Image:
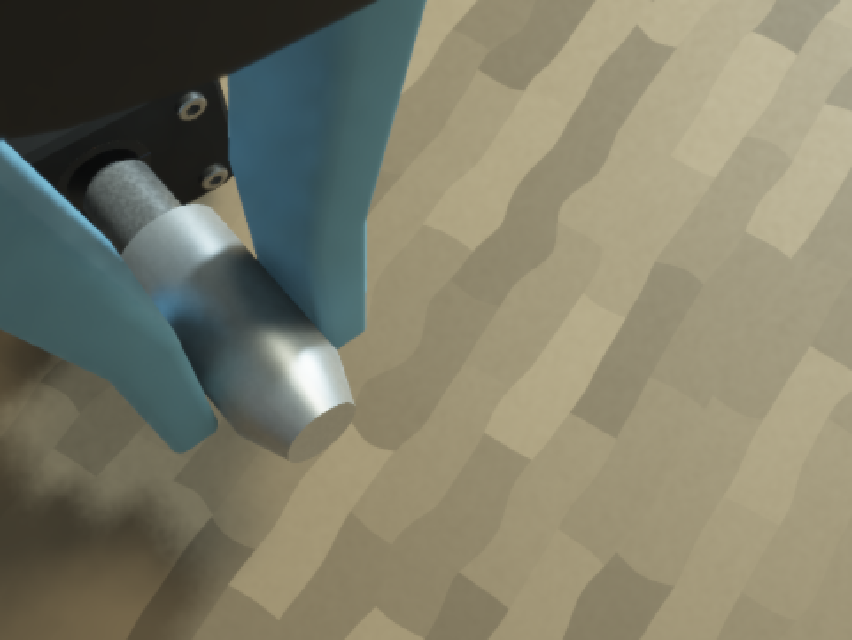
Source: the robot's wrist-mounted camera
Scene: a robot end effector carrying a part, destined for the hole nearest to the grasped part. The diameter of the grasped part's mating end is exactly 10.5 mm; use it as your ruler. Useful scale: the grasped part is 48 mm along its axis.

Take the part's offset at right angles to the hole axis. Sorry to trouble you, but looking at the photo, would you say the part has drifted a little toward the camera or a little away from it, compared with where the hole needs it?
toward

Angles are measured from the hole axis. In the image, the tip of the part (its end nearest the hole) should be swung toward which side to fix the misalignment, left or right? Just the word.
right

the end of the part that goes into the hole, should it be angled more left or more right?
right

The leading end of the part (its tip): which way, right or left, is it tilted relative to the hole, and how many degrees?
Left, 6.8°

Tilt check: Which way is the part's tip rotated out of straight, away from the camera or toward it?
The tip is rotated 2.7° away from the camera.

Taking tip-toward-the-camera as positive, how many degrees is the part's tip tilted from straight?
-2.7 degrees
